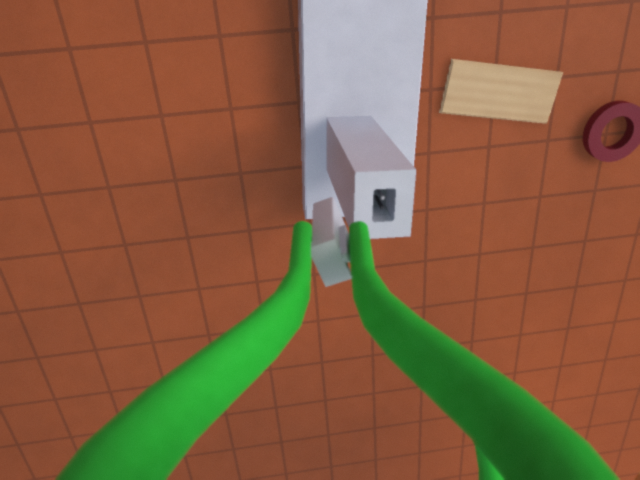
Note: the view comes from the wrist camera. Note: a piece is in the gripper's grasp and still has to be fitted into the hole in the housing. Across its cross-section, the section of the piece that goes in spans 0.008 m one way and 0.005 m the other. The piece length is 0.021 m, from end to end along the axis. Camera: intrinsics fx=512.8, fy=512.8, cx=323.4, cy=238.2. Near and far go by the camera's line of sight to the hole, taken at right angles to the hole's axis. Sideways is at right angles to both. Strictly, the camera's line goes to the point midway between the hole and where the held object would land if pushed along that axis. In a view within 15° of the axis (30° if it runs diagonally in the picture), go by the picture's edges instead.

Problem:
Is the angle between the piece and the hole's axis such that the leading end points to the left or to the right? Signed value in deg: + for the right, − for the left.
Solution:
7

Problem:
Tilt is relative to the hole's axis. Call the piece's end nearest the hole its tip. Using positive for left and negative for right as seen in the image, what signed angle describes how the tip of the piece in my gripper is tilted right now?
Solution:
-7°

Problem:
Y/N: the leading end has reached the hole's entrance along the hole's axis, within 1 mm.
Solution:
Yes
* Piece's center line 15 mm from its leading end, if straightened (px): (339, 245)
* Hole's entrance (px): (384, 205)
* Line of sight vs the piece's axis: 27°

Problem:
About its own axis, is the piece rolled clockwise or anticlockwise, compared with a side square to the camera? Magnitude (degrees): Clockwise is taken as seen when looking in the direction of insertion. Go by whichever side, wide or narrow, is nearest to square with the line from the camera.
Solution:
20° anticlockwise
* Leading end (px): (329, 214)
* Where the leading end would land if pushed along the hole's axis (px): (328, 213)
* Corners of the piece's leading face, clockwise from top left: (312, 203), (333, 195), (345, 225), (325, 232)
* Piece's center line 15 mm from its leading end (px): (329, 247)
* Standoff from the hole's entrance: 0 mm

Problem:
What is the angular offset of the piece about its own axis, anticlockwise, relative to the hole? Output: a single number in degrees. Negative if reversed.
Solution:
21

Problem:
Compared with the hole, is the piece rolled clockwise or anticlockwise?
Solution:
Anticlockwise

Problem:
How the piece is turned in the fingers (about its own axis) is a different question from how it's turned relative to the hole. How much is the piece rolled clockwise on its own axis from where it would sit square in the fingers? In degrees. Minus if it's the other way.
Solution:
-21

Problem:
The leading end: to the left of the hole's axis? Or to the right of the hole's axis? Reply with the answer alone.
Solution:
Left
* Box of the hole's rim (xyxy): [371, 188, 396, 222]
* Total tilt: 8°
